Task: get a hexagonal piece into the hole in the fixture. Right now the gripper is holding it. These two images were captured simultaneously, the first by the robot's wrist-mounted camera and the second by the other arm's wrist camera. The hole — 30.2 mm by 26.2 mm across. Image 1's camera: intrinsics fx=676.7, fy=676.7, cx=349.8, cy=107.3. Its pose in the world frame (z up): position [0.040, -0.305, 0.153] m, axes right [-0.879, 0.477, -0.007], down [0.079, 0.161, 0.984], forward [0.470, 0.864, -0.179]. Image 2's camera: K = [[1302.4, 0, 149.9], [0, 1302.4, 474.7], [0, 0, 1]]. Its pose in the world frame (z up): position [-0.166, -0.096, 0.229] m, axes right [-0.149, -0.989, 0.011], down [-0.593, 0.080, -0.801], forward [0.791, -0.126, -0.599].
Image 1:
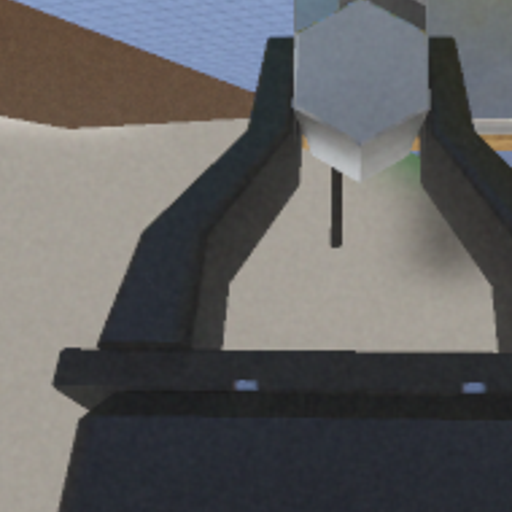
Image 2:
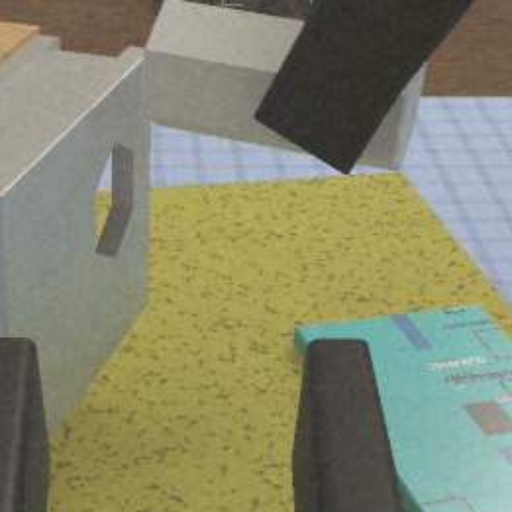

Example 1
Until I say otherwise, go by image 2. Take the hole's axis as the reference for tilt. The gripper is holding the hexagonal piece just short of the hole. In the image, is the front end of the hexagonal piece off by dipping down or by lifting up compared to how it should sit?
up
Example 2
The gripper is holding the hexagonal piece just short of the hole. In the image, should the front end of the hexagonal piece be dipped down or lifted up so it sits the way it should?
down
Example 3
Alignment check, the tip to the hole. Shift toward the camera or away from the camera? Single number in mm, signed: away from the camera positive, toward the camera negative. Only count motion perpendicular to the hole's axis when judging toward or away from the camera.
6.9
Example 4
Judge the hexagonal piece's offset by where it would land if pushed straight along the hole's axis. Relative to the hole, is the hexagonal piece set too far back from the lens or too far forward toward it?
Too far forward toward the lens, 6.9 mm.
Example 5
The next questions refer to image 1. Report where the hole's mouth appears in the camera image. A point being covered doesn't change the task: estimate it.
[382, 23]
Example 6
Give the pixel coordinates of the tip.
[360, 129]
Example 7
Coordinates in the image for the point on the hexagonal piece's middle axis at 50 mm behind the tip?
[361, 80]
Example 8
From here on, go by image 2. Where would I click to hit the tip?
[159, 63]
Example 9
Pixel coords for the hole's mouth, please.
[115, 201]
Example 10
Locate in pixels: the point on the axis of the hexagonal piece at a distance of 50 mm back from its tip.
[374, 102]
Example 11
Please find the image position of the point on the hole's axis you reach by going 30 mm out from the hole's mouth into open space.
[234, 220]
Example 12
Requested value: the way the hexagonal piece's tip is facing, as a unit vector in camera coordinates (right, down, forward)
[-0.94, -0.24, 0.23]
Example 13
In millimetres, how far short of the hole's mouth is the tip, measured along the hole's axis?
8.6 mm
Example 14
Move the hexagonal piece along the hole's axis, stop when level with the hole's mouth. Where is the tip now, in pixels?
[124, 58]
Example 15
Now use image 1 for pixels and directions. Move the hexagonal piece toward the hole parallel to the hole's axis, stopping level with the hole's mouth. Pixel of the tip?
[360, 133]
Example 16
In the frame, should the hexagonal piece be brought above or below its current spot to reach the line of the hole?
Above
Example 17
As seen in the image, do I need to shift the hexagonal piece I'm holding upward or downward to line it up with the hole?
upward
